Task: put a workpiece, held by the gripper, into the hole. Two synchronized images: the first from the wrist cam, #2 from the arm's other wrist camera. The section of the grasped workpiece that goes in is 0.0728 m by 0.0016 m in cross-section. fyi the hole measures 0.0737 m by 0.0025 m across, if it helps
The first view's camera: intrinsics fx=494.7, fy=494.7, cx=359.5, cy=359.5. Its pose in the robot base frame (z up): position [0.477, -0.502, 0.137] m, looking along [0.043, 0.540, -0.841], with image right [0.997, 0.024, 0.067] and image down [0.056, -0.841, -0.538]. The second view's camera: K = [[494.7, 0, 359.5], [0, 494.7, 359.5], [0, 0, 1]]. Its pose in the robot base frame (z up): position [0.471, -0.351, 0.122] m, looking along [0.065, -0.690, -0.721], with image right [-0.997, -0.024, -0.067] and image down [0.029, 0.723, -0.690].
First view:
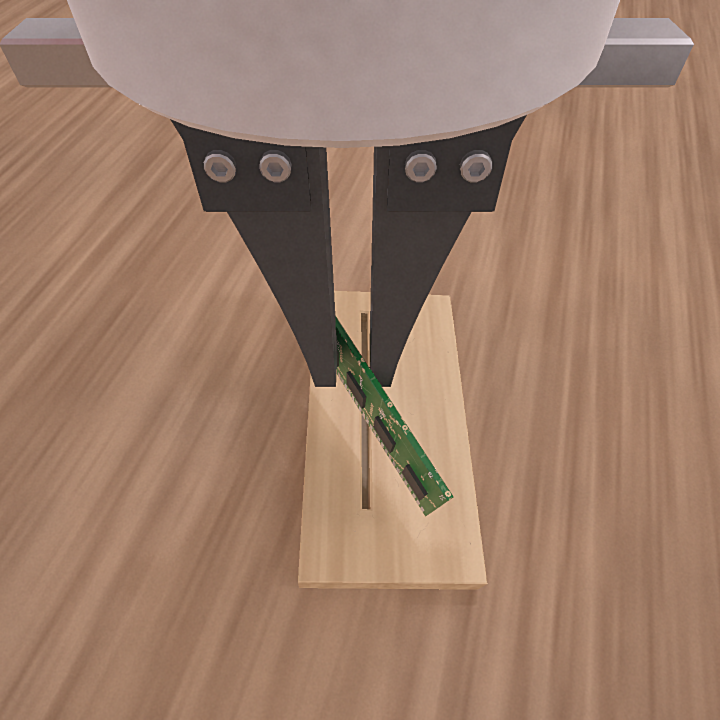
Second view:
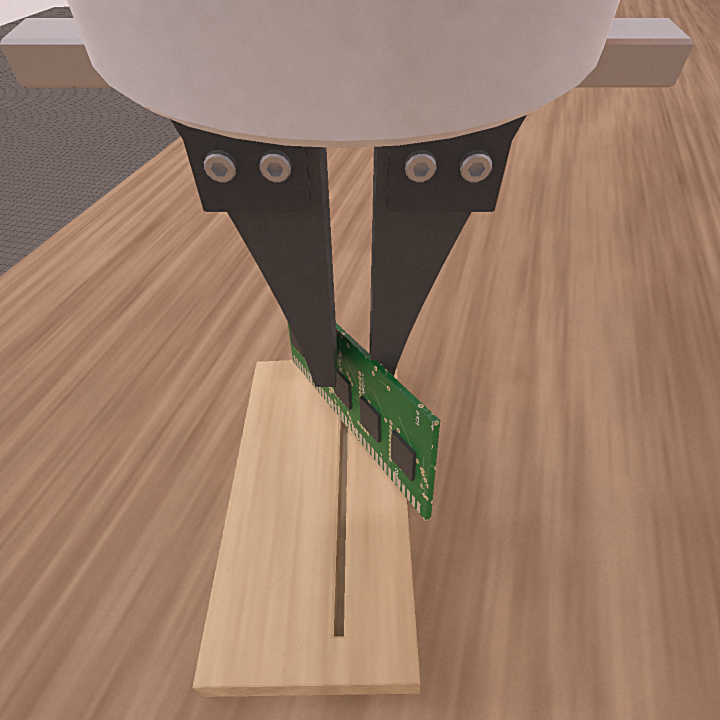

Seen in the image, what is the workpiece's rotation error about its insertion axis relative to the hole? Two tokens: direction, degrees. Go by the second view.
anticlockwise 31
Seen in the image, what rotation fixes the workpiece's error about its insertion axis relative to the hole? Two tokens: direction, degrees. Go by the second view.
clockwise 31
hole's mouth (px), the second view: (342, 496)
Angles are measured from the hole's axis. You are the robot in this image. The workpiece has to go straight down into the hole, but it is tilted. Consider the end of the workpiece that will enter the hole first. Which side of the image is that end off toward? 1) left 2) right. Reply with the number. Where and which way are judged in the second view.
1
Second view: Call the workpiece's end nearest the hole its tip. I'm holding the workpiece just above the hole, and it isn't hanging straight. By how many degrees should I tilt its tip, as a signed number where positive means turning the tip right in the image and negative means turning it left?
4°
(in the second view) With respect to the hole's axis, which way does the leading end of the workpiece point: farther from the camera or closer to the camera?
closer
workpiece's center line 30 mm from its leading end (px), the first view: (361, 363)
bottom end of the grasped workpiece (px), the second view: (349, 426)
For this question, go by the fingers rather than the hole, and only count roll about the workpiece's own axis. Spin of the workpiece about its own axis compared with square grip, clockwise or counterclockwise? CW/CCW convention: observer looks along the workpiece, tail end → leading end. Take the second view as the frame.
counterclockwise
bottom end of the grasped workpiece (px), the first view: (358, 403)
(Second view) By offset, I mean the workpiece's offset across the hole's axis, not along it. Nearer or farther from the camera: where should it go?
nearer
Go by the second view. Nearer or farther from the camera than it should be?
farther
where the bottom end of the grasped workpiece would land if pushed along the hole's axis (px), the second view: (354, 461)
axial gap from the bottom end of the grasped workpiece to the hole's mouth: 18.5 mm
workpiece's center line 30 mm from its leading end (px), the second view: (344, 338)
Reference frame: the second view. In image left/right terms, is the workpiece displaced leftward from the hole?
No
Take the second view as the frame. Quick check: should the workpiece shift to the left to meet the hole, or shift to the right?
It should shift to the left.
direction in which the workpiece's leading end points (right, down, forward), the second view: [0.03, 0.80, 0.60]
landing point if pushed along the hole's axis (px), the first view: (354, 430)
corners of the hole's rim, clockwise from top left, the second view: (340, 400), (348, 400), (343, 632), (333, 632)
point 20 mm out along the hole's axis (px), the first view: (370, 367)
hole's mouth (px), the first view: (365, 398)
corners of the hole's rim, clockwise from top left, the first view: (361, 313), (367, 313), (370, 506), (362, 506)
